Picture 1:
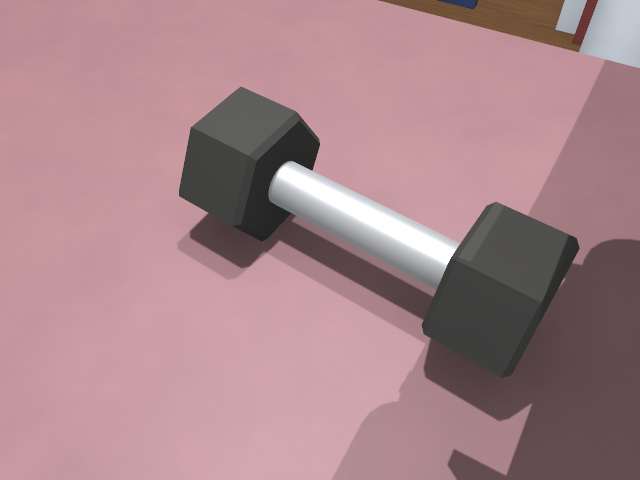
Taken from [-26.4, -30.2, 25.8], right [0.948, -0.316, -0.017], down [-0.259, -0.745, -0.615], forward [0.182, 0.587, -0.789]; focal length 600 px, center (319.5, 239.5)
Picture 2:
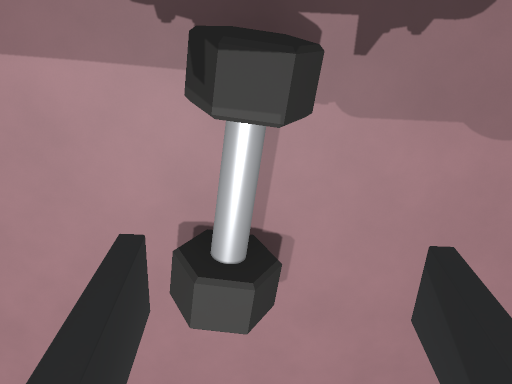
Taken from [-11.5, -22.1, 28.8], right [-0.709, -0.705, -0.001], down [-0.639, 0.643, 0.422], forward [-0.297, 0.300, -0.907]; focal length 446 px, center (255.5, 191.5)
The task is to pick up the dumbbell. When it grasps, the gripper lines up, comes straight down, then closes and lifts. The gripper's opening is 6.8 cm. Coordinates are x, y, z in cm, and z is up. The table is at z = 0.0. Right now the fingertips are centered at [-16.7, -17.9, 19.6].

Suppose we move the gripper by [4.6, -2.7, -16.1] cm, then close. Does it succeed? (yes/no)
no

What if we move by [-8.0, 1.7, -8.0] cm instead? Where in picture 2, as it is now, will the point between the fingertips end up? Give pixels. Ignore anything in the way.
[364, 298]

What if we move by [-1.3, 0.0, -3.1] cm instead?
[306, 247]
